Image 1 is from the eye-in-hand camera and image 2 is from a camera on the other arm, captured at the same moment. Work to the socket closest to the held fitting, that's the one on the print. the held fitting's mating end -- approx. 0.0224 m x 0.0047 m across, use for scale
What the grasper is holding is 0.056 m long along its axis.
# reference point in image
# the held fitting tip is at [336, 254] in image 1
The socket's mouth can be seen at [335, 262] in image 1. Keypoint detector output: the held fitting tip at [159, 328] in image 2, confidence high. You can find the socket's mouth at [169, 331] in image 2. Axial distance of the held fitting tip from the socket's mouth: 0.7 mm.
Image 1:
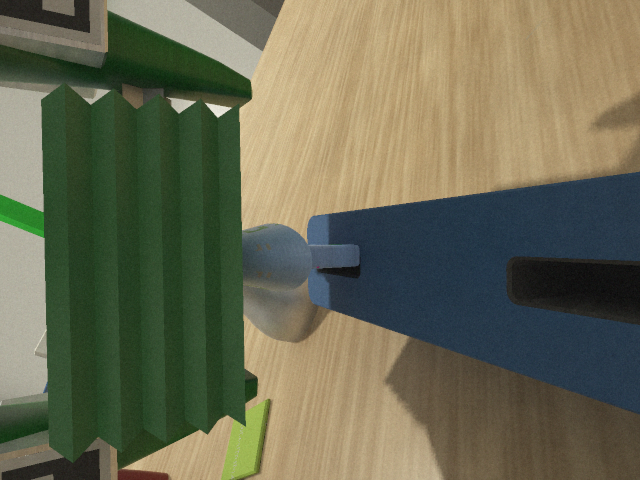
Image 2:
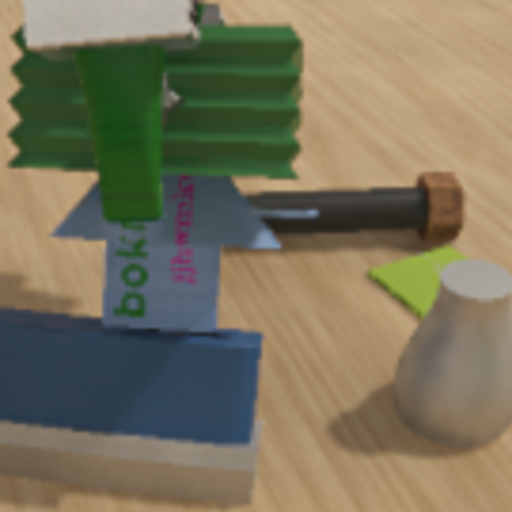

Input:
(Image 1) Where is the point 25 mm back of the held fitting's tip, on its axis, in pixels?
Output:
[231, 258]

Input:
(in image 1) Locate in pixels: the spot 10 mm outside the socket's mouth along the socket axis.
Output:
[296, 263]

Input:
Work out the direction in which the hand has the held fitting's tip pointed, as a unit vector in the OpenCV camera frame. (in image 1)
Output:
[0.90, -0.02, 0.43]

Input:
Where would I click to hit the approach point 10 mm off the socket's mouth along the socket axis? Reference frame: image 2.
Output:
[173, 280]

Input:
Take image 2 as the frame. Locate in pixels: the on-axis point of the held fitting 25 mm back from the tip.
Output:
[165, 198]

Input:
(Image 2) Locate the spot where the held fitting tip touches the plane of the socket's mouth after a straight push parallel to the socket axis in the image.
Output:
[158, 331]

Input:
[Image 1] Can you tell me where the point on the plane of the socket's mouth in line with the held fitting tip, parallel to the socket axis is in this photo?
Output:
[339, 254]

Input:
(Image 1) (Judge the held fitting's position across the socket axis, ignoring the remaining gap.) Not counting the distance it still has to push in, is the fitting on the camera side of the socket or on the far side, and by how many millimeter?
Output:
On the camera side, 2 mm.

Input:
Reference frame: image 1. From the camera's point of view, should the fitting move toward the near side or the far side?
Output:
Toward the far side.

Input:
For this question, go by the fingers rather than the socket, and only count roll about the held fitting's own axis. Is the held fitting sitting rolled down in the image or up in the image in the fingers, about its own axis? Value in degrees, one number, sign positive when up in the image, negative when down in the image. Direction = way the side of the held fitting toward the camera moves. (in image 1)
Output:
0

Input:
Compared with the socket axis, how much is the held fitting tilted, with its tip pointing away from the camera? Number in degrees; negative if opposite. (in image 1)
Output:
2

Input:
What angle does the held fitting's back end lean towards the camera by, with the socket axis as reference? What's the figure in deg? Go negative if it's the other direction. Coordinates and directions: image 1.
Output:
2

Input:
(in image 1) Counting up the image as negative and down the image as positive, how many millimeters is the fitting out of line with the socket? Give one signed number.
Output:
-2 mm

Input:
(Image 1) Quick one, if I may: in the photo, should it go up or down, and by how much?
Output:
Down, 2 mm

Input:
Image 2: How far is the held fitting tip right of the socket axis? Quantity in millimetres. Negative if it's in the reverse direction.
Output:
-2

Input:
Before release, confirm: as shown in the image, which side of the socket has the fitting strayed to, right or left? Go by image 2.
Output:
Left
